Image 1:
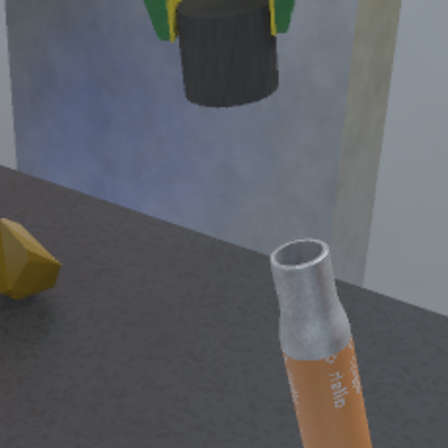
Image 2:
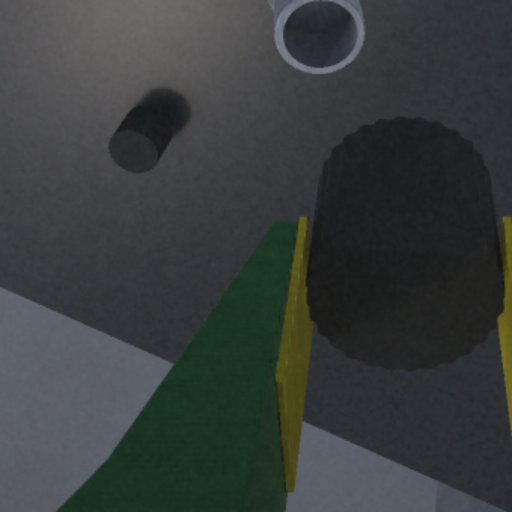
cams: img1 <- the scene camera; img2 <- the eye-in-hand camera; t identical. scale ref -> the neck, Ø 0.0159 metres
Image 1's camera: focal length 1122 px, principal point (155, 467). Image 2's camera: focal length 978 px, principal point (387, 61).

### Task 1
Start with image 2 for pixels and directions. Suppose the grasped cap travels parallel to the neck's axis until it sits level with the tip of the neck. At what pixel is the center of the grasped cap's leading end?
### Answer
(369, 39)
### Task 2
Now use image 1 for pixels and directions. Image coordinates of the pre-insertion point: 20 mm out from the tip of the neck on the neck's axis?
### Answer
(284, 184)
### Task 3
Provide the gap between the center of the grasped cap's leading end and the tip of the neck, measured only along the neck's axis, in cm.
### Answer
4.6 cm
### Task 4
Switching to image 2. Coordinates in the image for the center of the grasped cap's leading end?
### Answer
(404, 190)
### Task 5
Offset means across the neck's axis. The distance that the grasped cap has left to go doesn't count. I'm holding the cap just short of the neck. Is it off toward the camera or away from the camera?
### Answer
It's off away from the camera.
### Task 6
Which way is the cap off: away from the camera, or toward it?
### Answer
away
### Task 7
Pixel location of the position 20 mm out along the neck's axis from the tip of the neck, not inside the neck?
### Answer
(328, 90)
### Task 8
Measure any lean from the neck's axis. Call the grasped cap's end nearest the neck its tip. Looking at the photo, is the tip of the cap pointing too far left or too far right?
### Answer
It's pointing too far right.
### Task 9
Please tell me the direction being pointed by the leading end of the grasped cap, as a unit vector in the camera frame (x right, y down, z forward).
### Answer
[0.01, -0.46, 0.89]
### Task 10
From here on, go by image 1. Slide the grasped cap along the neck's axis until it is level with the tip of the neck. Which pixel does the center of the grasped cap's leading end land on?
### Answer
(267, 254)
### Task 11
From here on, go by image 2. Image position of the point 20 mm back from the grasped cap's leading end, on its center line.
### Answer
(405, 291)
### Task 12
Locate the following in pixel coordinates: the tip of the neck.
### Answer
(320, 34)
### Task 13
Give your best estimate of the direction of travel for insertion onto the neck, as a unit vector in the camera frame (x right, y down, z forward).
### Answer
[-0.12, -0.46, 0.88]
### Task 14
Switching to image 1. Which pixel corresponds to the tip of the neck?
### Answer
(298, 253)
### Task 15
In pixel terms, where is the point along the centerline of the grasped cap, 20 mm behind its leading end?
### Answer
(224, 5)
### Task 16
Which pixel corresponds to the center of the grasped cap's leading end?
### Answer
(231, 89)
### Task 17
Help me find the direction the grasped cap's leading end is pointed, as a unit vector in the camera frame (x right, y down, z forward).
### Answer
[0.12, 0.77, 0.62]
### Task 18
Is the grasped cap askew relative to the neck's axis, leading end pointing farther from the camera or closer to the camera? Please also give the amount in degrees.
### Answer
farther, 1 deg
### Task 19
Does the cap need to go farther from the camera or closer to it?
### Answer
Closer to the camera, by 3 mm.
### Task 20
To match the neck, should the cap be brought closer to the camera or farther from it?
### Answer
Closer
